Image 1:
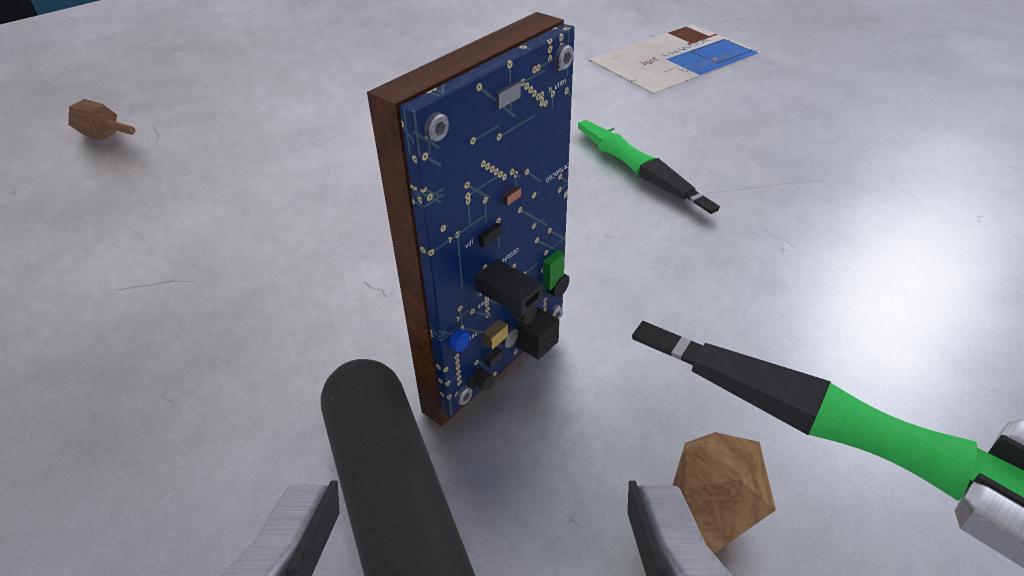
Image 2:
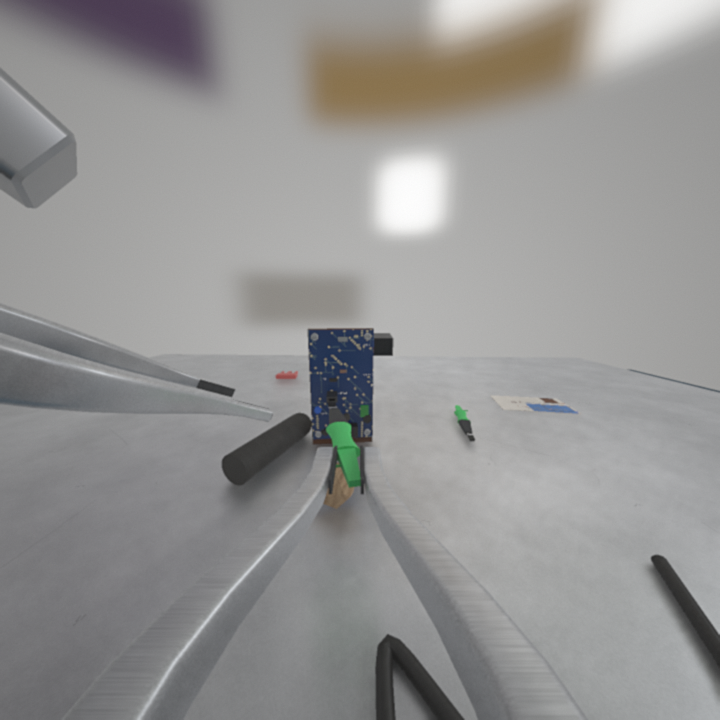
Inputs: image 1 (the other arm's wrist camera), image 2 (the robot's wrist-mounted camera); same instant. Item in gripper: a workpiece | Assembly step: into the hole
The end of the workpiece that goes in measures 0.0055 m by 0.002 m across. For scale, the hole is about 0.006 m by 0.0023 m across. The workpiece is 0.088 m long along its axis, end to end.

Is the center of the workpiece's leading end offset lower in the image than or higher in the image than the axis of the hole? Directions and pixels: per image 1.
higher

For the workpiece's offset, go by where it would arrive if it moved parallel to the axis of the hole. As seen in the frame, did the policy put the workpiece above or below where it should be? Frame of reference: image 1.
Above

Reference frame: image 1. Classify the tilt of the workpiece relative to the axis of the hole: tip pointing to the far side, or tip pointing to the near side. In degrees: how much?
near side, 4°

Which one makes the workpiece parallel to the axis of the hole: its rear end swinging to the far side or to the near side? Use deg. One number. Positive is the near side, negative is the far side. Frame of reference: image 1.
4

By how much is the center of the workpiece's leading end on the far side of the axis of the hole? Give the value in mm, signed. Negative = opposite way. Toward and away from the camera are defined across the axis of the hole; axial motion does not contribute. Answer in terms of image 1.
-6.1

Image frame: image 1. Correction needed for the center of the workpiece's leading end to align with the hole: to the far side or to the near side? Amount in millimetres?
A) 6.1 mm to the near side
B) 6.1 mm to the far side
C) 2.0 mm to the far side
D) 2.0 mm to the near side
B

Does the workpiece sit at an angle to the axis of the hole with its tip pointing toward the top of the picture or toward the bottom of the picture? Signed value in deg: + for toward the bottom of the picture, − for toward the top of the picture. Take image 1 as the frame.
5

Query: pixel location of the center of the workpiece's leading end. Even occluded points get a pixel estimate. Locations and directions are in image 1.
(636, 330)

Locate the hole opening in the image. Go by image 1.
(532, 299)

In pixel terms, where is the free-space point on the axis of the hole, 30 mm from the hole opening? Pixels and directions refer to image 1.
(632, 355)

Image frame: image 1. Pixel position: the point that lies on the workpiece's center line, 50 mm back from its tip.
(871, 429)

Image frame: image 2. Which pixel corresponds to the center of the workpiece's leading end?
(331, 403)

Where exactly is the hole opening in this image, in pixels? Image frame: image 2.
(332, 399)

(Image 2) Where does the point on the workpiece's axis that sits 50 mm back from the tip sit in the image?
(341, 436)

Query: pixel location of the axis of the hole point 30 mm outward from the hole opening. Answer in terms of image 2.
(331, 414)

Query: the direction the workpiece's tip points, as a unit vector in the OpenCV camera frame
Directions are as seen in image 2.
[-0.20, -0.23, 0.95]

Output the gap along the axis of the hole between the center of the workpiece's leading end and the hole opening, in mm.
30.0 mm

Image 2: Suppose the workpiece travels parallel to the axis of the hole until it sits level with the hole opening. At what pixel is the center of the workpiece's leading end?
(331, 390)

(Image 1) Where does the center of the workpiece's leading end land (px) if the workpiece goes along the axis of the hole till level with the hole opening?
(532, 275)
